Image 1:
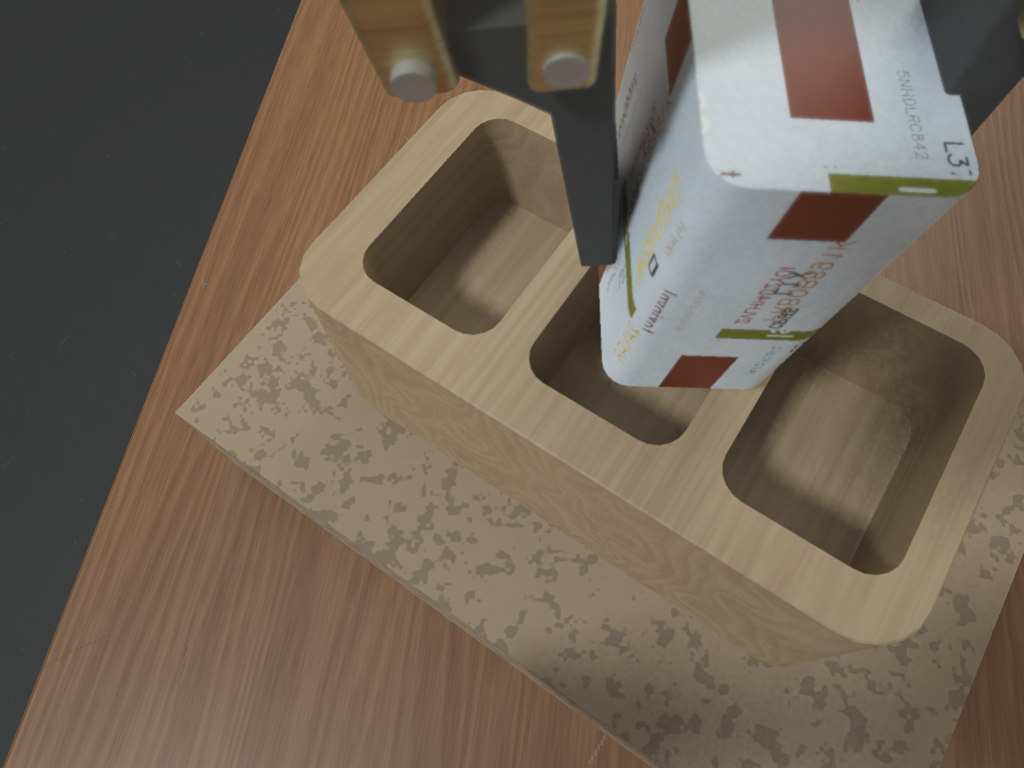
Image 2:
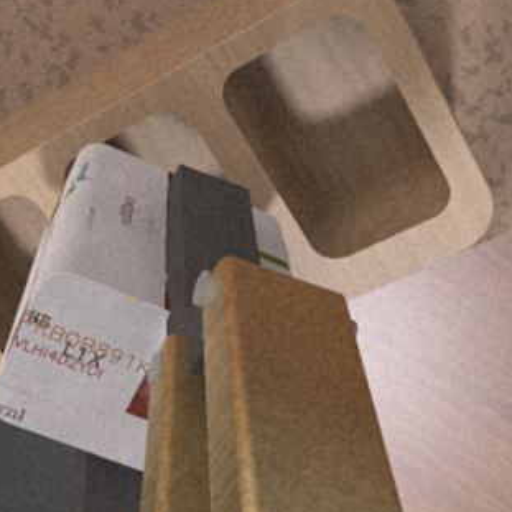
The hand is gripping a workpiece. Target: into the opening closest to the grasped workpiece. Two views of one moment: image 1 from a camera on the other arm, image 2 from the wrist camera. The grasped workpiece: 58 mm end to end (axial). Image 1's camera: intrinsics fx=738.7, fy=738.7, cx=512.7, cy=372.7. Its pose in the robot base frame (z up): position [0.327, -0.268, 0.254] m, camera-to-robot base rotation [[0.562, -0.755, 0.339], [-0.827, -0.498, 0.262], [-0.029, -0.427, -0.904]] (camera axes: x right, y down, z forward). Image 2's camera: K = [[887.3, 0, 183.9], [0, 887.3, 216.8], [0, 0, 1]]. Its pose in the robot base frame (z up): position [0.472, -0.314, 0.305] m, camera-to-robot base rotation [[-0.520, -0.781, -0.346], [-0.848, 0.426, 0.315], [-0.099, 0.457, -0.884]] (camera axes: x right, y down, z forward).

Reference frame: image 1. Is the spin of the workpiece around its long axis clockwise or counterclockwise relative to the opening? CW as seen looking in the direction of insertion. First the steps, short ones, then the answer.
Across its leading end, its midline runs from (598,265) to (753,271)
Matched to the opening, that would run from (609,228) to (745,310)
So it's rolled about 34° counterclockwise
Answer: counterclockwise
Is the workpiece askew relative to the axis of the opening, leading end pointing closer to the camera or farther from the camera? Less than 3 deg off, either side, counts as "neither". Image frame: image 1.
neither
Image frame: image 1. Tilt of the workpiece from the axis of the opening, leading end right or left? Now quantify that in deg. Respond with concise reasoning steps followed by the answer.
Leading end at (676,268)
50 mm back along its center line: (787,69)
If it were straight, that would be at (744,46)
The difference has a component of 47.5 px right
At about 8.26 px/mm, that's 47.5 / 8.26 = 5.8 mm
Its rear end leans asin(5.8 / 50) = 7° that way, so its leading end points left
Answer: 7 deg left
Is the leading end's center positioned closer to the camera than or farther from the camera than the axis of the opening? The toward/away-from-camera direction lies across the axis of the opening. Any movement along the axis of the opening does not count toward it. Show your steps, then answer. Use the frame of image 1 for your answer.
Image 1: leading end at (676,268), opening at (657,311)
Image 2: leading end at (161,237), opening at (174,226)
Let g be the gap along the axis, d the offset away from image 1's camera, and s the offset to the right in image 1
s ≈ 1.0 mm
In image 1 it looks 8.4 mm out along the axis: 0.52 g + 0.85 d - 0.01 s = 8.4
In image 2 it looks 2.9 mm out along the axis: 0.48 g - 0.46 d - 0.75 s = 2.9
Solving: g = 10.8 mm, d = 3.3 mm
Answer: farther
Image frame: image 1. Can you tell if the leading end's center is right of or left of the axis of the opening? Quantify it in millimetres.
1.0 mm right
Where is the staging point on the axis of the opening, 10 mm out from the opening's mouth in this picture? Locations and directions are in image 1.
(665,284)
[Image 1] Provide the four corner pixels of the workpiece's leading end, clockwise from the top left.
(594,160), (740,167), (768,390), (603,385)
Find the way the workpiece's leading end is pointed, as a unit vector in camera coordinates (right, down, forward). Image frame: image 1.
[-0.07, 0.36, 0.93]
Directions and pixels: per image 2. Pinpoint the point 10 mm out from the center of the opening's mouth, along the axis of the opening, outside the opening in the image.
(169,248)
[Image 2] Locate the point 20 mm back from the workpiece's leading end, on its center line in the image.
(159,280)
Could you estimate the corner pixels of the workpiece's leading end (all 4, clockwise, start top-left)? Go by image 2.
(86,135), (289,222), (229,329), (35,252)
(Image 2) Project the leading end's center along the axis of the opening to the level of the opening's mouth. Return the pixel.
(167,214)
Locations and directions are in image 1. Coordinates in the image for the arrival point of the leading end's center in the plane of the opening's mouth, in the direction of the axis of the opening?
(667,298)
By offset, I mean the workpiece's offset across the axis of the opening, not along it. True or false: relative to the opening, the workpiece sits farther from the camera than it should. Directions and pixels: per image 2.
False
